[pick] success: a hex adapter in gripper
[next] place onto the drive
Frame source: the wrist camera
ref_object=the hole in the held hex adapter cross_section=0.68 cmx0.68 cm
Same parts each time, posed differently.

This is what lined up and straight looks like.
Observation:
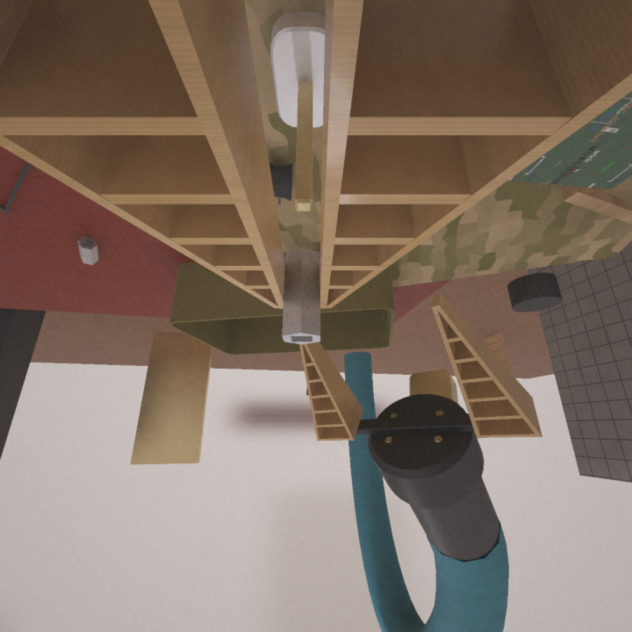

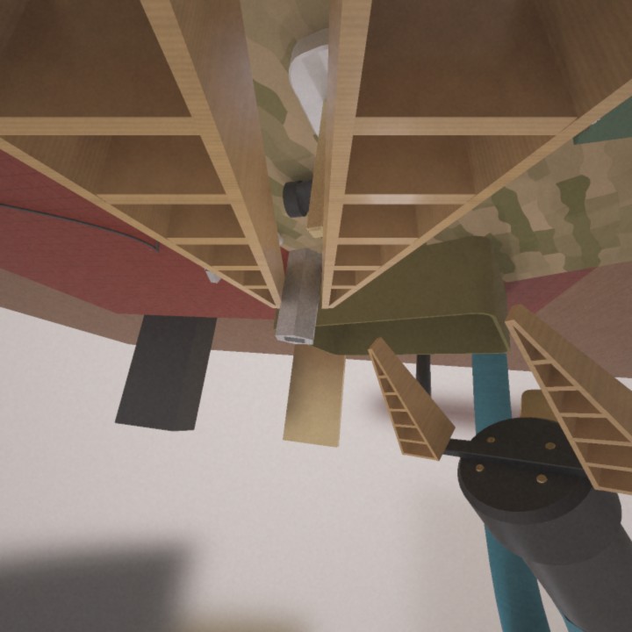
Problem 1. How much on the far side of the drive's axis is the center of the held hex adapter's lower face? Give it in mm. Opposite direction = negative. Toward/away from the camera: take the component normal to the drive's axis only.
-4
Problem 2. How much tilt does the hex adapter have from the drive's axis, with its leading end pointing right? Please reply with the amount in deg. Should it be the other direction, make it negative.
1
